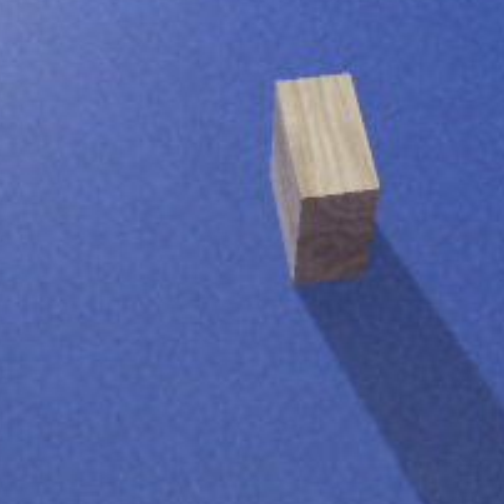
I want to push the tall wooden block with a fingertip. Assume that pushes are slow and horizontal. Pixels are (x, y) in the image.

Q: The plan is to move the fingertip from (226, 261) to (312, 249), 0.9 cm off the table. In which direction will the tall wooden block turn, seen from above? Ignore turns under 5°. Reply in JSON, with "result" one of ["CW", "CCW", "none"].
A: {"result": "CCW"}
